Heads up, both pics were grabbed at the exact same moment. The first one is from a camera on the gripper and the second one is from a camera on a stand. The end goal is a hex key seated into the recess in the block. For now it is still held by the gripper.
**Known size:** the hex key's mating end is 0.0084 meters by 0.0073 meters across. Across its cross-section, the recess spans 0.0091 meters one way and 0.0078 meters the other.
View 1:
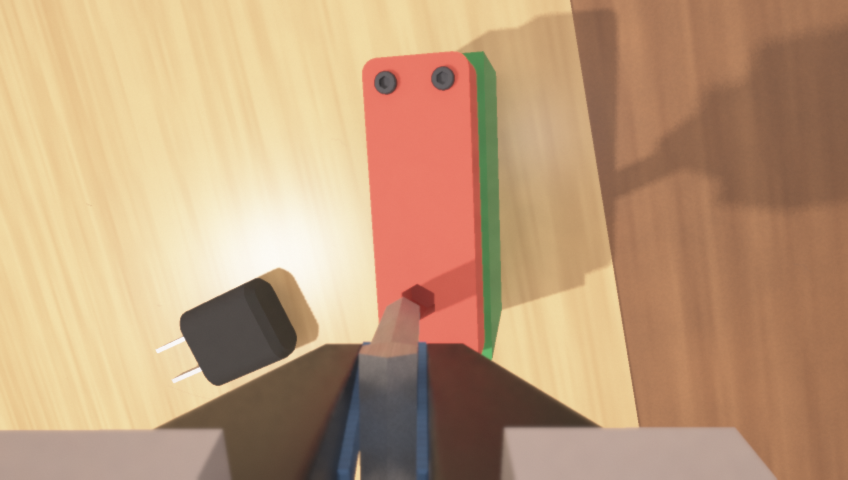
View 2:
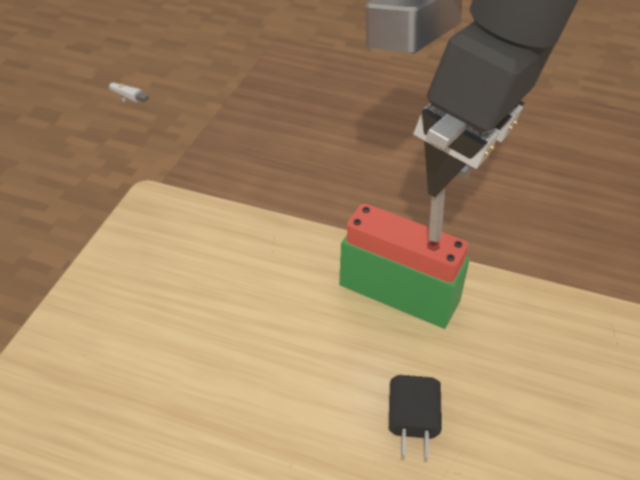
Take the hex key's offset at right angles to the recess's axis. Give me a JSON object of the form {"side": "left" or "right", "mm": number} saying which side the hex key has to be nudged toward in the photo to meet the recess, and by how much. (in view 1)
{"side": "right", "mm": 1.6}

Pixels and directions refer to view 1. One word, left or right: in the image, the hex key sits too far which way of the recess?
left

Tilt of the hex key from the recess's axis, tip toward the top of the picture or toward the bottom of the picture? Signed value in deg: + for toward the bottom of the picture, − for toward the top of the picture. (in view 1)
9

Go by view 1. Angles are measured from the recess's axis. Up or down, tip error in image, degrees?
Down 9°

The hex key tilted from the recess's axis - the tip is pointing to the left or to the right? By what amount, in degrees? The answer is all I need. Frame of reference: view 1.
12° left

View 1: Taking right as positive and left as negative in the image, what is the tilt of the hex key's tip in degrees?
-12°

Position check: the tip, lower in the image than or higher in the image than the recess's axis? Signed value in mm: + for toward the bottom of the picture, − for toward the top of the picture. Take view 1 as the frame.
0.6

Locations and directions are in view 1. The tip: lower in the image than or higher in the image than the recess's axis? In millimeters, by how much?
0.6 mm lower
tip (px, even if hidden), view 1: [403, 315]
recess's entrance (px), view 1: [418, 302]
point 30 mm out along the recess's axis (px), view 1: [382, 352]
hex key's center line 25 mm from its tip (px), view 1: [397, 340]
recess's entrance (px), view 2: [433, 246]
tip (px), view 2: [434, 238]
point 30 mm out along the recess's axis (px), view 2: [439, 210]
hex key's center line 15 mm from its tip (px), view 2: [436, 217]
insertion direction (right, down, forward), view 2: [-0.01, 0.69, 0.72]
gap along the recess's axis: 8.1 mm
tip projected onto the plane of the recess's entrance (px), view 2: [433, 248]
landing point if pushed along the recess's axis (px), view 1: [411, 304]

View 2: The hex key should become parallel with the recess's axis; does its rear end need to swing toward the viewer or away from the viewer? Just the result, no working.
toward
